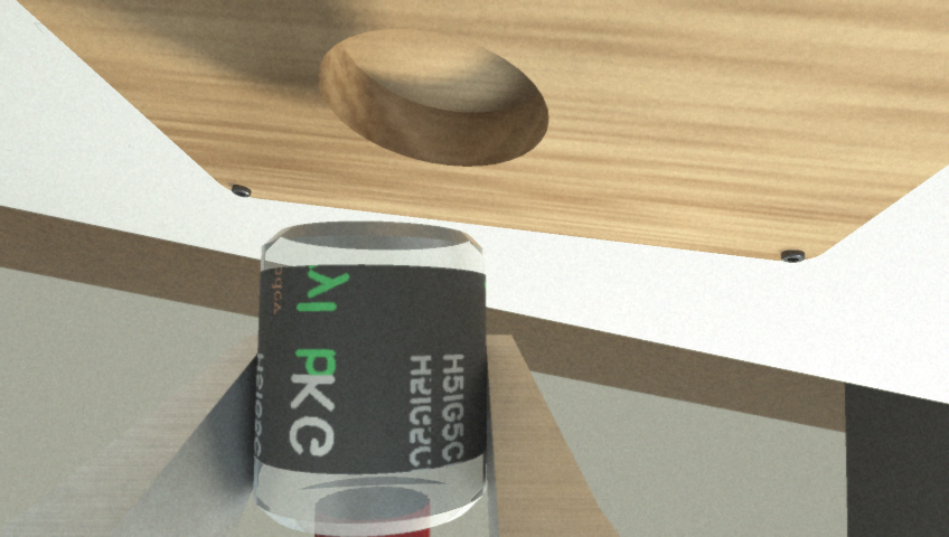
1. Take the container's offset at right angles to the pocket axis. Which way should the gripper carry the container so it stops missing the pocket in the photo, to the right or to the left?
It should carry it to the right.
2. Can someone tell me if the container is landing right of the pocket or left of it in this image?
It's landing left of it.
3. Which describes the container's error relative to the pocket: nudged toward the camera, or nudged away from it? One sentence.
It's nudged away from the camera.
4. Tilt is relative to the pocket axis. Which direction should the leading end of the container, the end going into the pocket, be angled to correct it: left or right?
right
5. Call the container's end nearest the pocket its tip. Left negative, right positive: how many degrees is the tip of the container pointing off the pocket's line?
-11°
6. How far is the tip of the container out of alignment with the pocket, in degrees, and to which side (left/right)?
11 degrees, left
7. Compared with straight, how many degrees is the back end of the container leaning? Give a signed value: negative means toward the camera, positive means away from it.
+10°
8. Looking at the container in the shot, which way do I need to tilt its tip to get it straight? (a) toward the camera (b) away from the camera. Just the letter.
b
